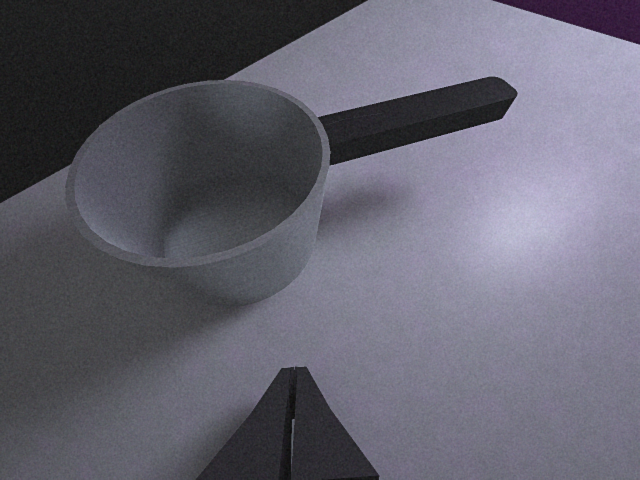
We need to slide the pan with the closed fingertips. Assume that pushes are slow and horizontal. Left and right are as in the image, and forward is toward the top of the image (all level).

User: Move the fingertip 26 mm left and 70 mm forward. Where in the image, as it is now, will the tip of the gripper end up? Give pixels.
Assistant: (256, 247)

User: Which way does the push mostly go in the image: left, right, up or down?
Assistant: up

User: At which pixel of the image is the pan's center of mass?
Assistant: (241, 202)

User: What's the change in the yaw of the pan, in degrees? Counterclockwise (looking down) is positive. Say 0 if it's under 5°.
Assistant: 0
